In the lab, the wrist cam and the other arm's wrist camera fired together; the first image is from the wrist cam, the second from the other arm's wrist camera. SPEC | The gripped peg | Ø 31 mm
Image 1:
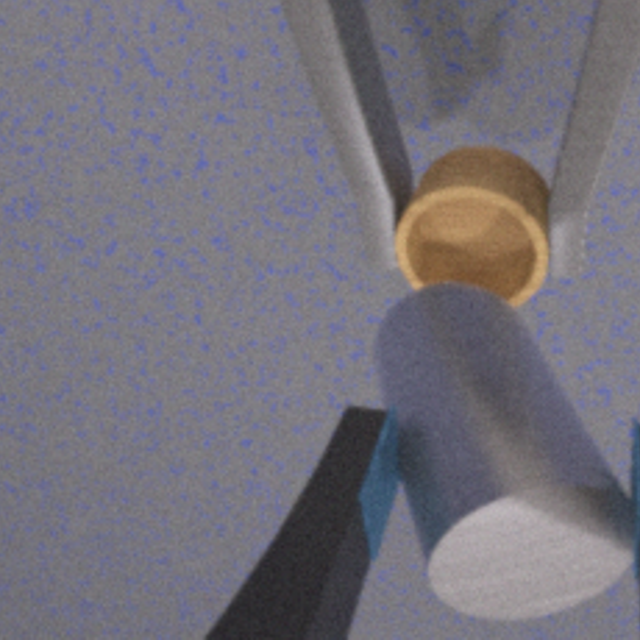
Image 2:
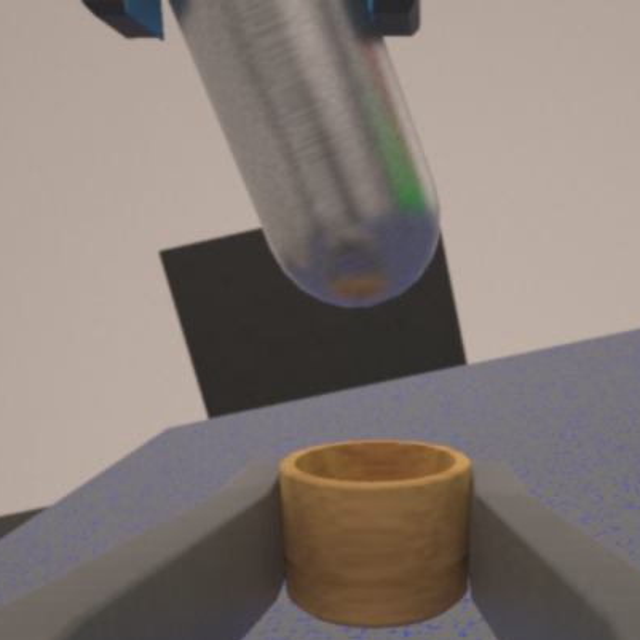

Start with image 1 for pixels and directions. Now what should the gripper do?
Swing the gripped peg's tail end 19.8° to the left and 6.3° away from the viewer, pivoting on its tip. Shift the gripped peg 3 mm to the right and 1 mm away from the viewer. Then push it straight in.
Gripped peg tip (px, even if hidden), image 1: (438, 317)
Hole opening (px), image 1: (470, 254)
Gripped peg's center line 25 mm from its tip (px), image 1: (465, 387)
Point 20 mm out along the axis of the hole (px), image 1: (457, 298)
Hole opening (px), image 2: (375, 460)
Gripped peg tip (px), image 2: (384, 300)
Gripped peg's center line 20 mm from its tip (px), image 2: (342, 190)
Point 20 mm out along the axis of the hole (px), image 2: (374, 356)
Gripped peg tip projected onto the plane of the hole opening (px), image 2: (387, 462)
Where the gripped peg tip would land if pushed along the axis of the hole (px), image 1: (460, 248)

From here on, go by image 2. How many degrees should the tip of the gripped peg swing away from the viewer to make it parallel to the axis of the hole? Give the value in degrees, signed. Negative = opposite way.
1.3

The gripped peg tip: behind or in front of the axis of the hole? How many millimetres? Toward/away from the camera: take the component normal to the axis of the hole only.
2 mm in front

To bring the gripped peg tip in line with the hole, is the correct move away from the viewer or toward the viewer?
Away
